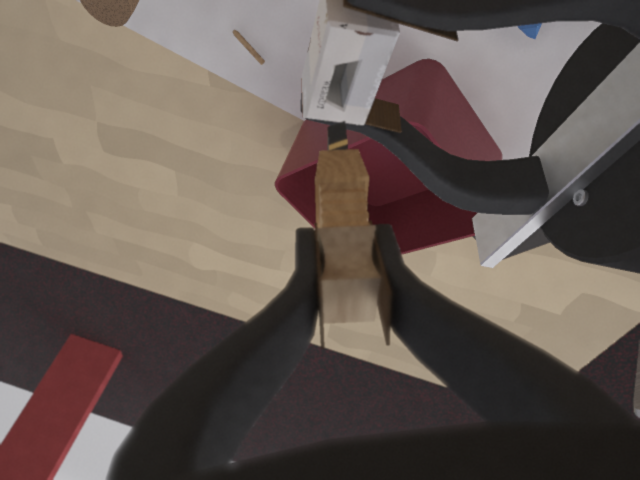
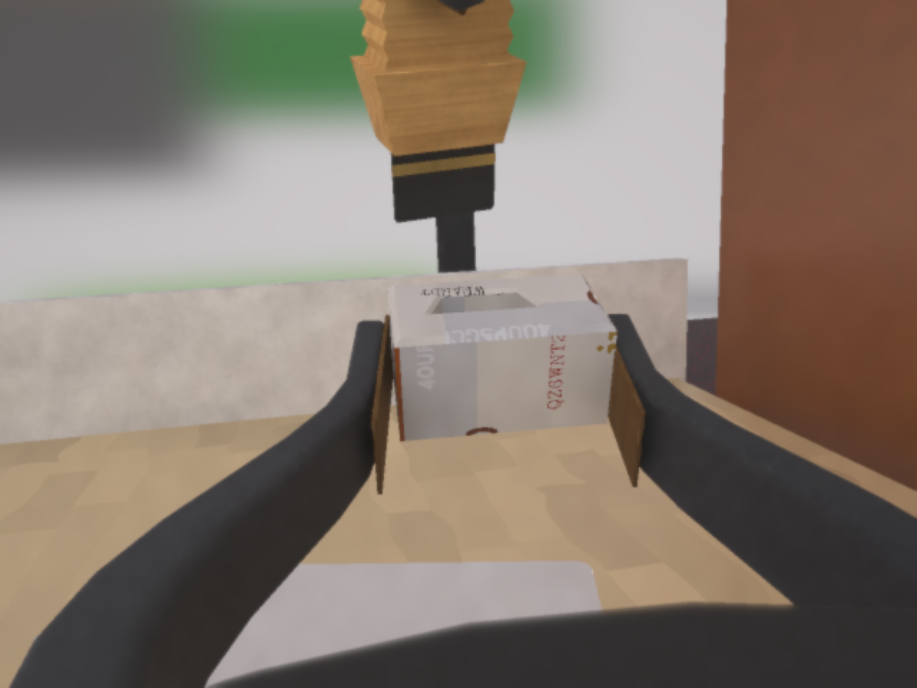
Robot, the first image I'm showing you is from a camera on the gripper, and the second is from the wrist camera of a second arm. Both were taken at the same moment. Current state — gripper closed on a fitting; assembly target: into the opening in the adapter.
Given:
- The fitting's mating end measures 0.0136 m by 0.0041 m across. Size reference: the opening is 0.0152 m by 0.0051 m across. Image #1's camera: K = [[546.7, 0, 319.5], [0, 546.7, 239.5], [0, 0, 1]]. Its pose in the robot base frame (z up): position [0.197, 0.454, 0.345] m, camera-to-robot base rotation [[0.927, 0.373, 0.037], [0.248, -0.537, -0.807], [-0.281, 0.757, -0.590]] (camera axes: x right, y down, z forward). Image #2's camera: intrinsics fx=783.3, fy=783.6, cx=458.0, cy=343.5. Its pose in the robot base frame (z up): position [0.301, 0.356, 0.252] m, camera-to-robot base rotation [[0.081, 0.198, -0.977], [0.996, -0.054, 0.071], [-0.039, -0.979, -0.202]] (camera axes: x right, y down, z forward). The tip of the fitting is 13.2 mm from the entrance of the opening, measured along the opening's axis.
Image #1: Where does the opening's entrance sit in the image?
(340, 85)
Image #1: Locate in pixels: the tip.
(335, 140)
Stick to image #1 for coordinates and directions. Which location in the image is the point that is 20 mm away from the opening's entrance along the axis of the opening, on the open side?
(346, 146)
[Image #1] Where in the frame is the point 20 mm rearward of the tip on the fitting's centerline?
(341, 207)
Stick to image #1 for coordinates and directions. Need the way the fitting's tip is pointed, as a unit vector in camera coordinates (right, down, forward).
[-0.05, -0.84, 0.54]
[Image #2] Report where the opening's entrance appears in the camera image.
(482, 299)
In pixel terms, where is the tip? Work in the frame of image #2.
(440, 211)
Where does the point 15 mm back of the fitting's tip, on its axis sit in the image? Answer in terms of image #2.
(437, 94)
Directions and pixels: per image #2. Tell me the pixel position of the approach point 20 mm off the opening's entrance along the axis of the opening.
(483, 159)
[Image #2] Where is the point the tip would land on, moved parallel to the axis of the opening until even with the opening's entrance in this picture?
(442, 300)
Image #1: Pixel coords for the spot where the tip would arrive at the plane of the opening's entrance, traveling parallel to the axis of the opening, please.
(332, 101)
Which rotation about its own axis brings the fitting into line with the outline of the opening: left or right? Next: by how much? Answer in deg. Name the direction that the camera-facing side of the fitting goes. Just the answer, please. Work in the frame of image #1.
Right, 12.8°
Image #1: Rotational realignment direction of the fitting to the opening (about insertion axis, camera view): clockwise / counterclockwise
clockwise
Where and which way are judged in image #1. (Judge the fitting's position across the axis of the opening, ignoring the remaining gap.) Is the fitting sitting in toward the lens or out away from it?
out
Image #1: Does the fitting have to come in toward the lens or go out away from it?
in
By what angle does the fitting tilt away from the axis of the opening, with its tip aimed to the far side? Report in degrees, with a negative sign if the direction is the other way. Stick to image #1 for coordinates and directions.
0.0
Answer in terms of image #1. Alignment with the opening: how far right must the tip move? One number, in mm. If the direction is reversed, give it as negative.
2.3
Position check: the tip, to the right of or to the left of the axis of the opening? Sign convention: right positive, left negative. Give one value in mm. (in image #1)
-2.3
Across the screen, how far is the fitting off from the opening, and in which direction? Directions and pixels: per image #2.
5.6 mm to the left
